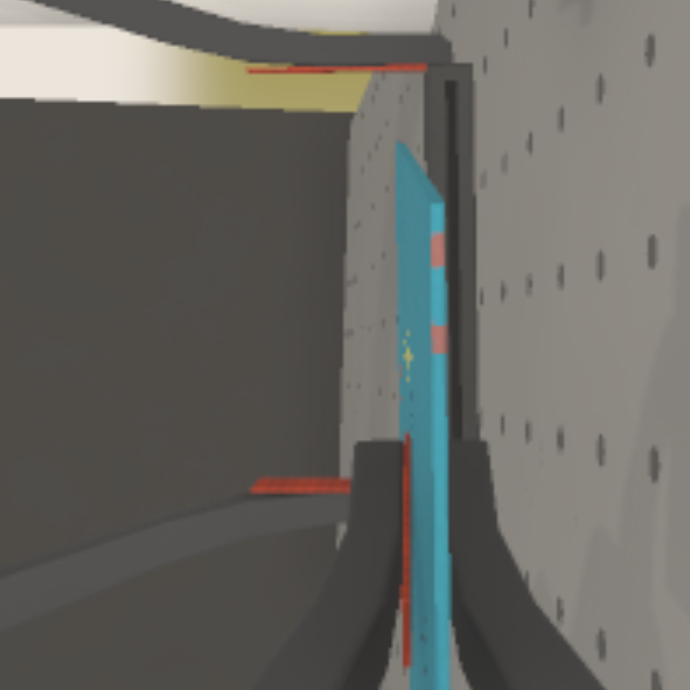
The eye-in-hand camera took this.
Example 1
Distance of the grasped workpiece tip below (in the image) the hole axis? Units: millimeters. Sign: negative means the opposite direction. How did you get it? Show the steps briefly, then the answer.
Tip at (401, 356), hole at (454, 288)
Gap along the axis ≈ 9.3 mm
Pushed straight in, it lands at (401, 345)
Its miss has a component of 56.4 px down in the image
Scale that way ≈ 7.65 px/mm
Offset = 56.4 / 7.65 = 7.4 mm
Answer: 7.4
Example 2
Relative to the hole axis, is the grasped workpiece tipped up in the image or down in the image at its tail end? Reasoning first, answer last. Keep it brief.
Tip at (401, 356)
50 mm back along its center line: (418, 473)
If it were straight, that would be at (402, 448)
The difference has a component of 25.2 px down in the image
At about 11.48 px/mm, that's 25.2 / 11.48 = 2.2 mm
Its tail end leans asin(2.2 / 50) = 3° that way, so its tip points up in the image
Answer: Down
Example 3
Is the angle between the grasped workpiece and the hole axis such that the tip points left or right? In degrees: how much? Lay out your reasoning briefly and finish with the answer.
Tip at (401, 356)
50 mm back along its center line: (418, 473)
If it were straight, that would be at (402, 448)
The difference has a component of 15.9 px right
At about 11.42 px/mm, that's 15.9 / 11.42 = 1.4 mm
Its tail end leans asin(1.4 / 50) = 2° that way, so its tip points left
Answer: Left, 2°
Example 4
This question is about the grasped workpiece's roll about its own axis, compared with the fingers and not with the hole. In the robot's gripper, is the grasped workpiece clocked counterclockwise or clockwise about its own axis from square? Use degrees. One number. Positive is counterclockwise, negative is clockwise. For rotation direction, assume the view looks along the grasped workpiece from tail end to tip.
0
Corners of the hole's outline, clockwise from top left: (445, 87), (456, 86), (463, 491), (451, 491)
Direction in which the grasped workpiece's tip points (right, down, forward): [-0.04, -0.03, 1.00]
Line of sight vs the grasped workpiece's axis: 12°
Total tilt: 3°
